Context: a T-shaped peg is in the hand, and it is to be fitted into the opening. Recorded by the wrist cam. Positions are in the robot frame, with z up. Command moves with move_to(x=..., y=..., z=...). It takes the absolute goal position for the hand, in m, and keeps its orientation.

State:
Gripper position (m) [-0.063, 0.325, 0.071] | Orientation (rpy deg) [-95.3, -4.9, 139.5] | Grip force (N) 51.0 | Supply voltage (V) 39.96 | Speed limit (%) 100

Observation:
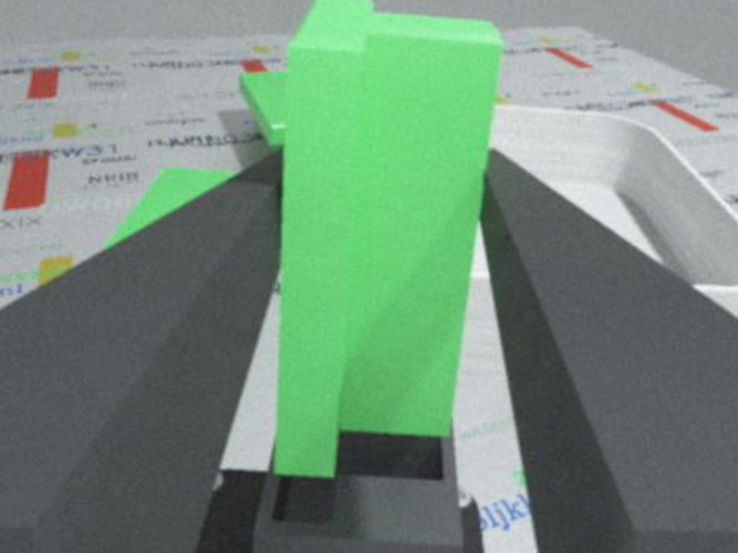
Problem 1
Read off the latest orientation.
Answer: [-95.3, -4.9, 139.5]
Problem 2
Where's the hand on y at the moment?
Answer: 0.325 m
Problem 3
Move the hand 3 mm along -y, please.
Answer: move_to(x=-0.063, y=0.322, z=0.071)
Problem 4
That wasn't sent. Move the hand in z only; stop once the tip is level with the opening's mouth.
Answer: move_to(x=-0.063, y=0.325, z=0.060)
